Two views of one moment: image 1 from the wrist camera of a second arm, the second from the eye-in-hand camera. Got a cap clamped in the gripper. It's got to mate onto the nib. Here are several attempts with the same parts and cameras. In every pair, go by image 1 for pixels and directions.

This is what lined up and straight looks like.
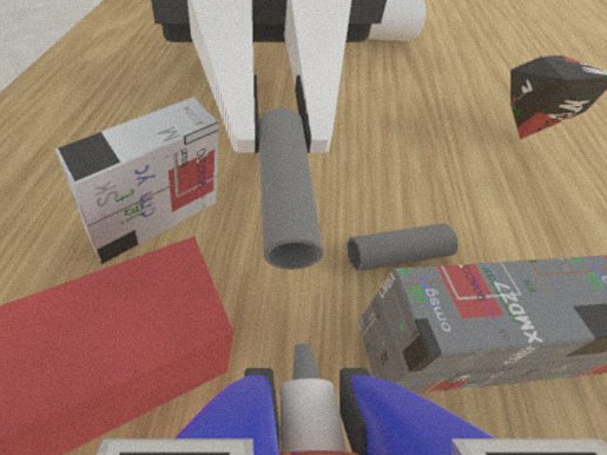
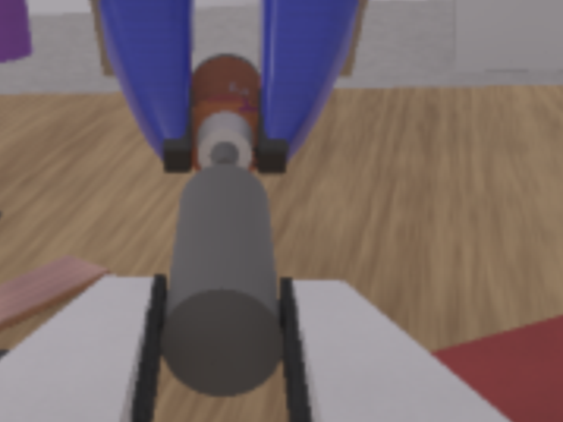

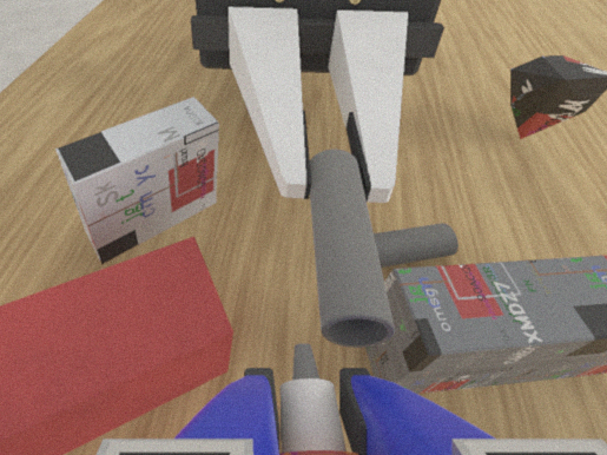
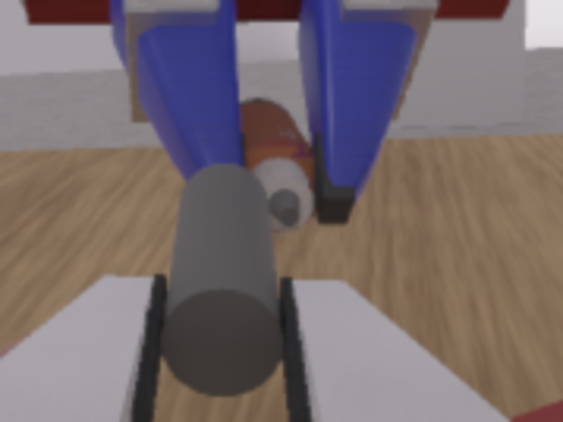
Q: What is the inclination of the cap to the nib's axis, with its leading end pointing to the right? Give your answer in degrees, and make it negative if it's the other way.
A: -3.2
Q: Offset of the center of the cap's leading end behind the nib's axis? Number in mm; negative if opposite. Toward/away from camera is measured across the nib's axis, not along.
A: -0.4
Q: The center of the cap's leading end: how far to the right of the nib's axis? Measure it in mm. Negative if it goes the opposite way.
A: 11.7
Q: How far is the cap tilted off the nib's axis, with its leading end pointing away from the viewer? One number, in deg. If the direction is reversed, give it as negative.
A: -4.3
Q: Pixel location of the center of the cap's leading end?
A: (357, 332)
